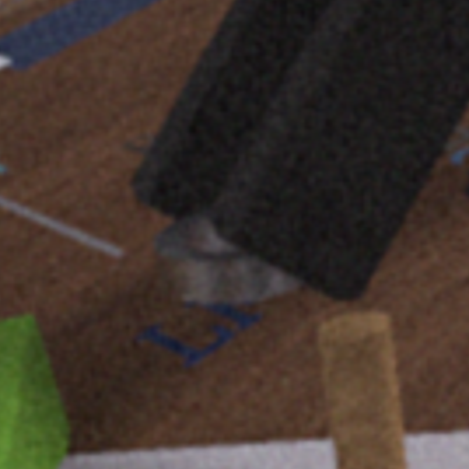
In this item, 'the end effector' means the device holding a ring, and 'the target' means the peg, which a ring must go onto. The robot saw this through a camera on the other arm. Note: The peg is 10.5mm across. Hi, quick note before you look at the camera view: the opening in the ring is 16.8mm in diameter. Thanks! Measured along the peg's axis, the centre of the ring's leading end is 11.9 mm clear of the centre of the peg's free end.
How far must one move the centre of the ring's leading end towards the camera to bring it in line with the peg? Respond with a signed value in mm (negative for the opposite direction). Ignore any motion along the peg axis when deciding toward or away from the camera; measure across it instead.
-5.4
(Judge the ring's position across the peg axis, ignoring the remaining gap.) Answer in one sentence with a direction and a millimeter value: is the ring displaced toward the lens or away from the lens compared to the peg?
It is displaced 5.4 mm toward the lens.
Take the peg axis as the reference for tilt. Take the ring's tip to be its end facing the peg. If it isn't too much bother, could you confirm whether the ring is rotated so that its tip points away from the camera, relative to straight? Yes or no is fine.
Yes
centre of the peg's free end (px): [353, 325]
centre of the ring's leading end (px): [243, 271]
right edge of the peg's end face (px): [390, 320]
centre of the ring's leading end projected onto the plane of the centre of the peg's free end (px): [255, 353]
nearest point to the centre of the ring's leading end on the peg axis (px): [344, 245]
